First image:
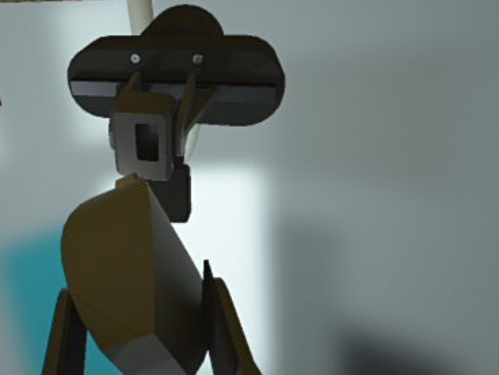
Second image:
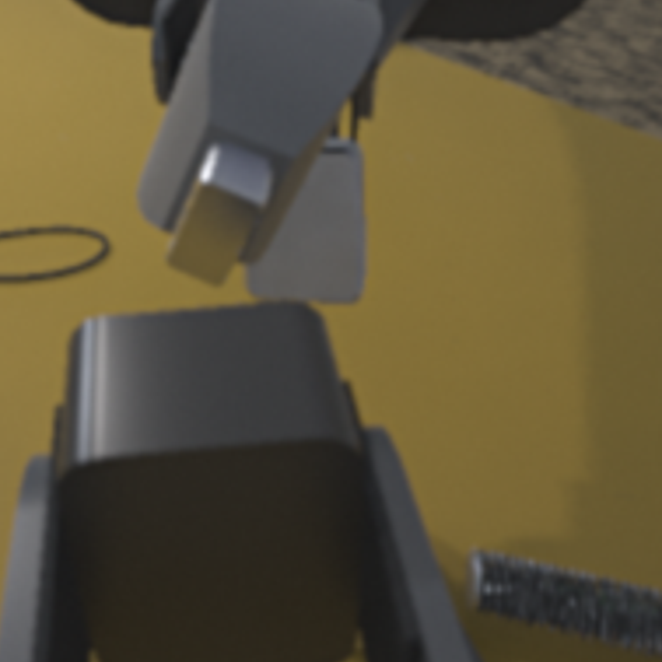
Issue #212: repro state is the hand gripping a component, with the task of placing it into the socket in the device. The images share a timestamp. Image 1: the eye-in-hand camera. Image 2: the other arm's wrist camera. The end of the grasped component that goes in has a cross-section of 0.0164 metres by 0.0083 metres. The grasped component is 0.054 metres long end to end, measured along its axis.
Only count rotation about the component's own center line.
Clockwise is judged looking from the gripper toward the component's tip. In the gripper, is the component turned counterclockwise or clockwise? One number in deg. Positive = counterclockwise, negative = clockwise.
23
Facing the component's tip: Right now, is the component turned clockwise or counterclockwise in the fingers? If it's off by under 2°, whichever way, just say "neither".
clockwise
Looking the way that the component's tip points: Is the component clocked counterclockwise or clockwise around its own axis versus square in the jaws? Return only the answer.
counterclockwise
